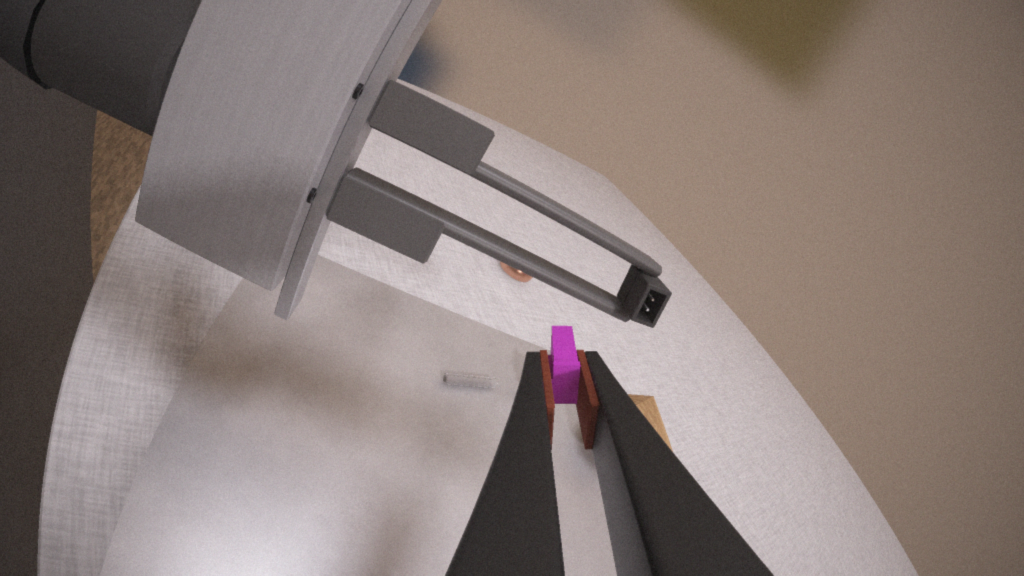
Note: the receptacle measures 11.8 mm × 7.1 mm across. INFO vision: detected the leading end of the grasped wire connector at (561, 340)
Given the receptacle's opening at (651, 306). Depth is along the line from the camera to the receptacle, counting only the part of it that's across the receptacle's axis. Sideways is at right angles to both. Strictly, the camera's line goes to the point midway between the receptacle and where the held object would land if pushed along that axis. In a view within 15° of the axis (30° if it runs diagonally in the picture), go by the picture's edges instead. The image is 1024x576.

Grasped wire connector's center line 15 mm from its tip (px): (563, 363)
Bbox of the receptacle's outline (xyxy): [635, 289, 667, 323]
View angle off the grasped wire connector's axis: 28°
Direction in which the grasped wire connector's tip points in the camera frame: [0.05, -0.35, 0.93]
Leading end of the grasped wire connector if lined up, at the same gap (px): (659, 318)
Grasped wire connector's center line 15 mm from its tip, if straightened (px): (566, 364)
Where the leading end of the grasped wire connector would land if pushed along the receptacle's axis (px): (558, 327)
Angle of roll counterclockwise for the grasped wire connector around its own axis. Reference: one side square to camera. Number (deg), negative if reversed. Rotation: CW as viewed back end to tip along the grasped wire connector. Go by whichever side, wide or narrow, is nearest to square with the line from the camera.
-8
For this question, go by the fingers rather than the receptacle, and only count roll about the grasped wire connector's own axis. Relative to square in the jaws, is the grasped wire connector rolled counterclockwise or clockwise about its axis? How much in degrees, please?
0°
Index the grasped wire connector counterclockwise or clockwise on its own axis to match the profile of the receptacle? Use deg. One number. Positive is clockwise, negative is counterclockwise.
21
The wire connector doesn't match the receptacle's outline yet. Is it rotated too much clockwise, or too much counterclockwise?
It's rotated too much counterclockwise.
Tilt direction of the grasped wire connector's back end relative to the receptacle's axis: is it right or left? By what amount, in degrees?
Left, 2°
